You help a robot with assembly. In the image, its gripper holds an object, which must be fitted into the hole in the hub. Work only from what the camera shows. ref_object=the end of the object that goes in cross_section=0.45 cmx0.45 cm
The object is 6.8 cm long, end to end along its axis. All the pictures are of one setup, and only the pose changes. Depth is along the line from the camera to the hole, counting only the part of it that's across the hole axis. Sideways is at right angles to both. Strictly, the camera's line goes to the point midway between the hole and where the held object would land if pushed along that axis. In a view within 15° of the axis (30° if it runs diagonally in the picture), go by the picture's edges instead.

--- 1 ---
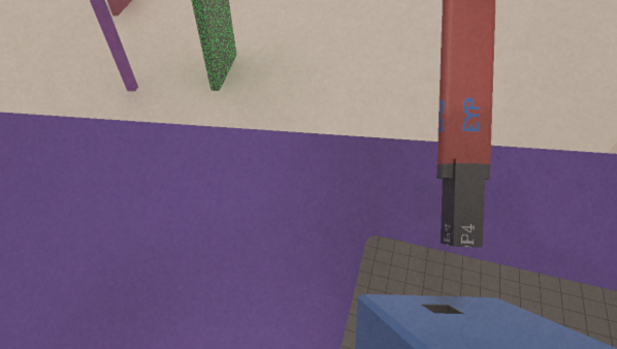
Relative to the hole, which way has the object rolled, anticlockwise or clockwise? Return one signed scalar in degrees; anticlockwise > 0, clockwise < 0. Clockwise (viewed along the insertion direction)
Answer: -5

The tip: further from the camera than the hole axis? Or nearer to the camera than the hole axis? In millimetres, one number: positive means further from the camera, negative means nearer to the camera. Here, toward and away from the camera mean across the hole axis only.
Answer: -4.1

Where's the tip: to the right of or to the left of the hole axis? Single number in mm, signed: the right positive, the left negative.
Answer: +2.3

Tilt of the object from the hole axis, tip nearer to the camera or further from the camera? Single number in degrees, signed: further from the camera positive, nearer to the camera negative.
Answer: -2
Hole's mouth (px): (441, 308)
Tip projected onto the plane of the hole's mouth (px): (456, 317)
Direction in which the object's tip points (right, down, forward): [-0.03, 1.00, 0.01]

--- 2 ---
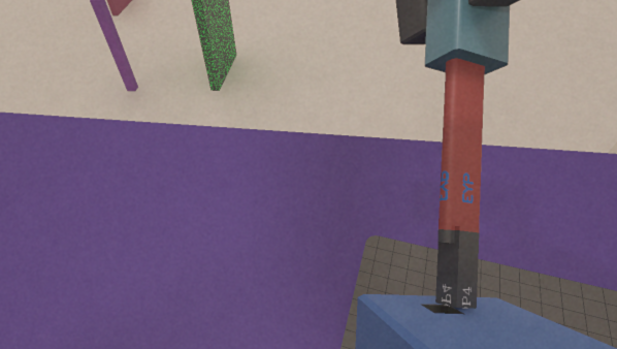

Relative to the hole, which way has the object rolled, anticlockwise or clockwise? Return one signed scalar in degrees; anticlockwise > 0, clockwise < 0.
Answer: +17

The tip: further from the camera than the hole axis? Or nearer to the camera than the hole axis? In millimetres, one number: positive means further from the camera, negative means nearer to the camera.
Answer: +1.4

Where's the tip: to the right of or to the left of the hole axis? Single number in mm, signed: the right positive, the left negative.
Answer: +2.1

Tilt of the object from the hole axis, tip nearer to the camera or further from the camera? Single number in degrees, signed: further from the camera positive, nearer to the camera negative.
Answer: -8
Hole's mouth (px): (441, 308)
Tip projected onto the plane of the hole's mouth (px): (455, 309)
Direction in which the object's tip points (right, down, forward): [-0.09, 0.99, -0.09]

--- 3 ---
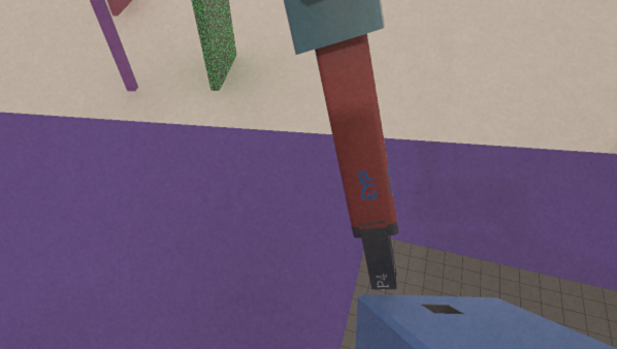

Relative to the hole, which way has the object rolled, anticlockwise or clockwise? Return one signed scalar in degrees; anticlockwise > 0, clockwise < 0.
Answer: -24

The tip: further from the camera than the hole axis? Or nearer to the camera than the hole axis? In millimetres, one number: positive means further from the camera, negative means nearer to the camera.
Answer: +1.8

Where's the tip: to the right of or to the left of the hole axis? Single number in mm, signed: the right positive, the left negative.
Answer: -9.7

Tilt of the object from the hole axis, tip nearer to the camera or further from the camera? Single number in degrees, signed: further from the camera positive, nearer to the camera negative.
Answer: +24
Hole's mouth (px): (441, 308)
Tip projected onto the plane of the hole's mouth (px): (383, 298)
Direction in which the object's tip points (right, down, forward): [0.29, 0.90, 0.34]
